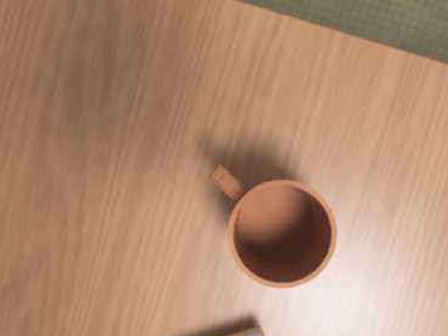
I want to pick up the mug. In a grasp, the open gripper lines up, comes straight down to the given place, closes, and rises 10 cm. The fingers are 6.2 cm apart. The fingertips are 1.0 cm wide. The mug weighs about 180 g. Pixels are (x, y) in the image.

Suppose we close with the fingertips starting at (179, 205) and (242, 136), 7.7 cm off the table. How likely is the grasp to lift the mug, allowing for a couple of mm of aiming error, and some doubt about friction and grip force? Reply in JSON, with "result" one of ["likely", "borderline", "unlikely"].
{"result": "unlikely"}
